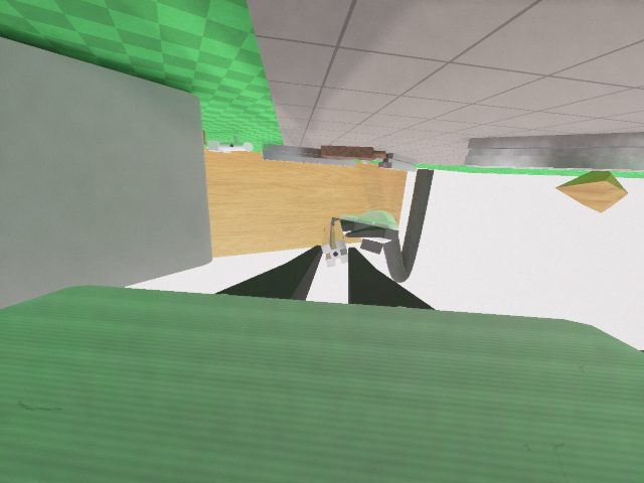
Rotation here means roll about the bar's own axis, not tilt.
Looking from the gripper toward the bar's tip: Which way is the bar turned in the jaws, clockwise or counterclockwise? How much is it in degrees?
counterclockwise, 18.1 degrees

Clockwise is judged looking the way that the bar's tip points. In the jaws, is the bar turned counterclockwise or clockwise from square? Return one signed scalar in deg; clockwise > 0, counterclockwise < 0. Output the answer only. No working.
-18.1

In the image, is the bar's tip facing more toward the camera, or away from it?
away
